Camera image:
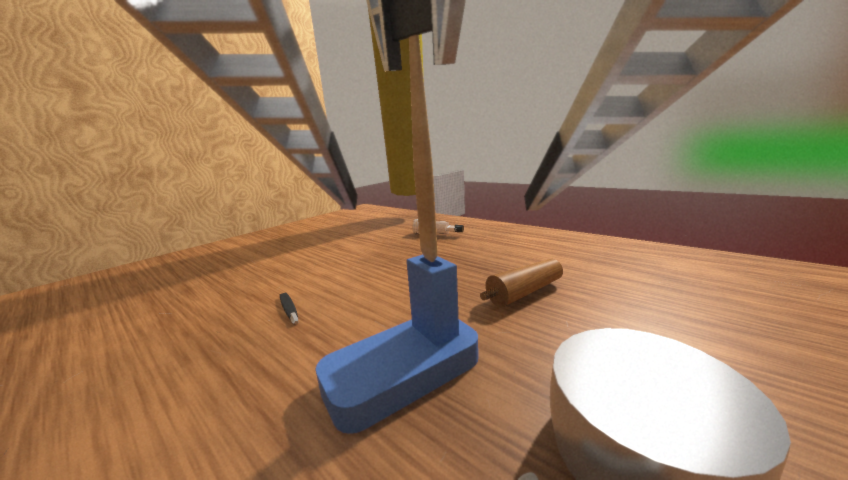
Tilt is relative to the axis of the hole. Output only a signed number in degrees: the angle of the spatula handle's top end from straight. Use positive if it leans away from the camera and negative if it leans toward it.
-8
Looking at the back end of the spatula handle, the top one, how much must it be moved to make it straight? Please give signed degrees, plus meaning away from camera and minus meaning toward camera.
+8°
